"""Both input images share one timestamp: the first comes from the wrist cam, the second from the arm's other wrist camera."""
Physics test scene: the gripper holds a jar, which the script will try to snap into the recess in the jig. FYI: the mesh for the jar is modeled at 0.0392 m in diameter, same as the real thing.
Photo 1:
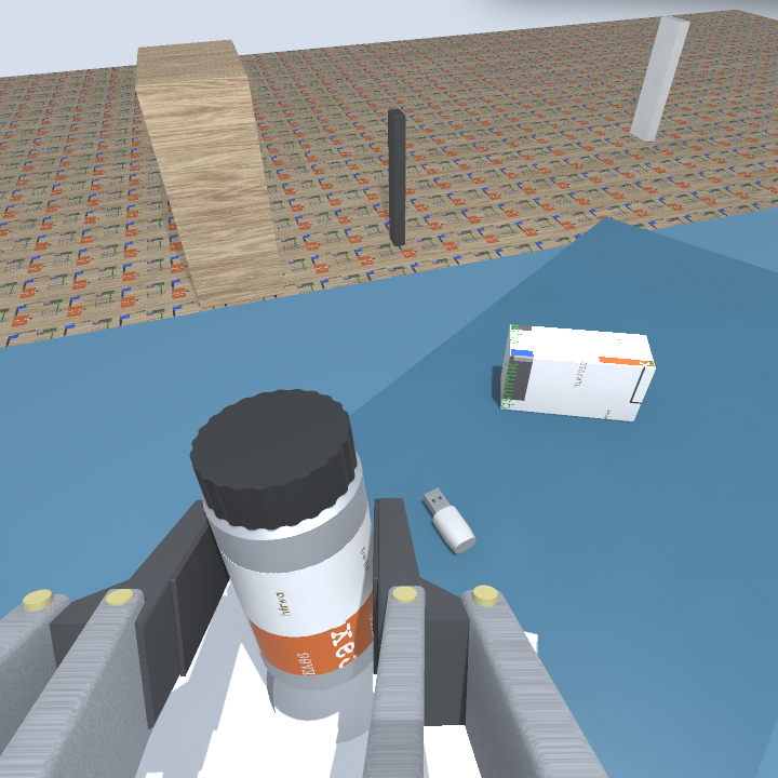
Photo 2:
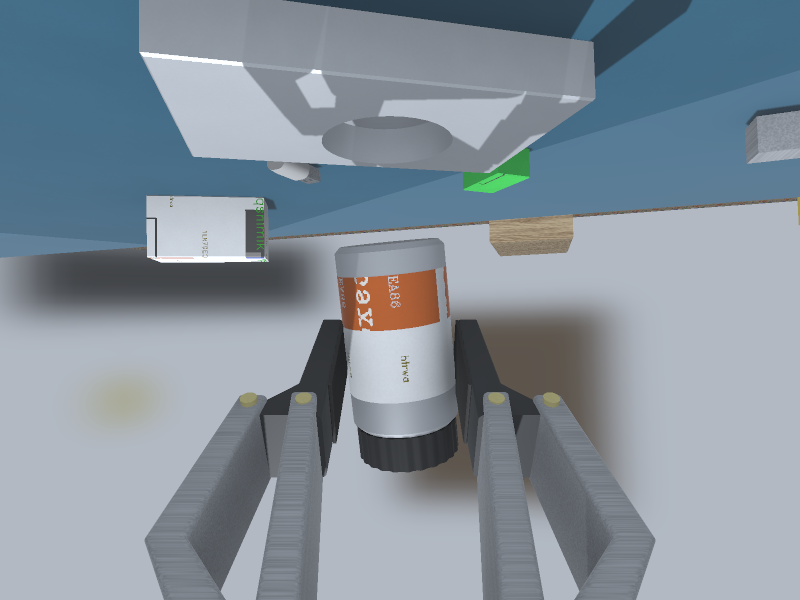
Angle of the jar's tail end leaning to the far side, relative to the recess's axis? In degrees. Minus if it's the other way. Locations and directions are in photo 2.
+10
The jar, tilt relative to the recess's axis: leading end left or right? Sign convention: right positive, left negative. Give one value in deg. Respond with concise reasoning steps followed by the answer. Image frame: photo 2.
Leading end at (388, 242)
50 mm back along its center line: (402, 377)
If it were straight, that would be at (391, 383)
The difference has a component of 10.9 px right
At about 2.76 px/mm, that's 10.9 / 2.76 = 3.9 mm
Its tail end leans asin(3.9 / 50) = 4° that way, so its leading end points left
=> -4
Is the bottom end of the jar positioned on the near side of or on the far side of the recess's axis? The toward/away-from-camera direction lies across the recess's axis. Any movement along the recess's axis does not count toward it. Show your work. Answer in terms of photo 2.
Photo 2: leading end at (388, 242), recess at (387, 143)
Photo 1: leading end at (323, 630), recess at (333, 668)
Let g be the gap along the axis, d the offset away from photo 2's camera, and s the offset to the right in photo 2
s ≈ -0.3 mm
In photo 2 it looks 33.9 mm out along the axis: 0.94 g + 0.34 d = 33.9
In photo 1 it looks 10.9 mm out along the axis: 0.35 g + 0.89 d + 0.28 s = 10.9
Solving: g = 36.8 mm, d = -2.1 mm
=> Near side
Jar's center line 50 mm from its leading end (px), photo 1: (293, 517)
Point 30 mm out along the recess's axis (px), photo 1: (325, 633)
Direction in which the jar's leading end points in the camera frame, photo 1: [0.09, 0.83, 0.55]
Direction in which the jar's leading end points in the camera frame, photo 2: [-0.10, -0.99, -0.14]
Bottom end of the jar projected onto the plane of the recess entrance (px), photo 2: (386, 140)
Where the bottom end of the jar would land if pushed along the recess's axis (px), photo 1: (333, 674)
